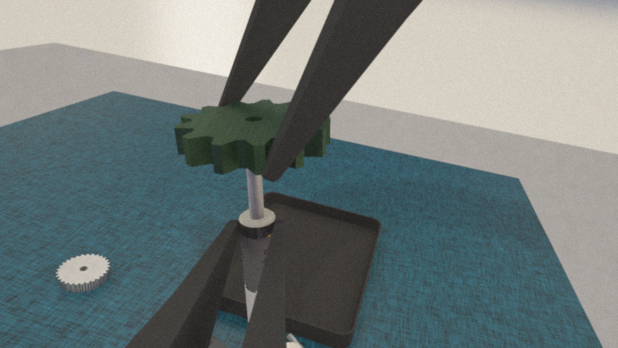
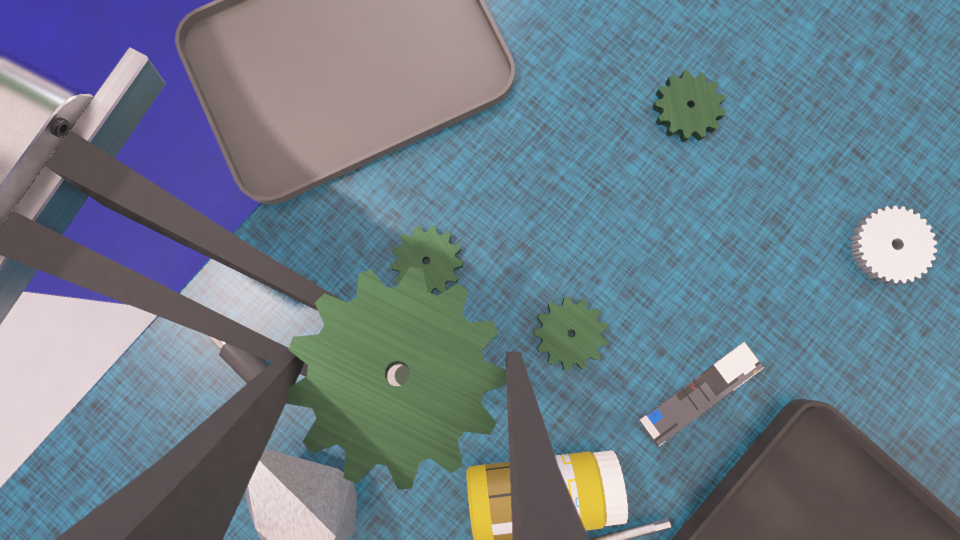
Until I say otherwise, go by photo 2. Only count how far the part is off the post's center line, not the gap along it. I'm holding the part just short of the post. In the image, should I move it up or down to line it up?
up

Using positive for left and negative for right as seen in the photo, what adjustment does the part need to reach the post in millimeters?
-1 mm

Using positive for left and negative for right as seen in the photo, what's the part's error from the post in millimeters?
+1 mm

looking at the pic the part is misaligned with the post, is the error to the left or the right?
to the left
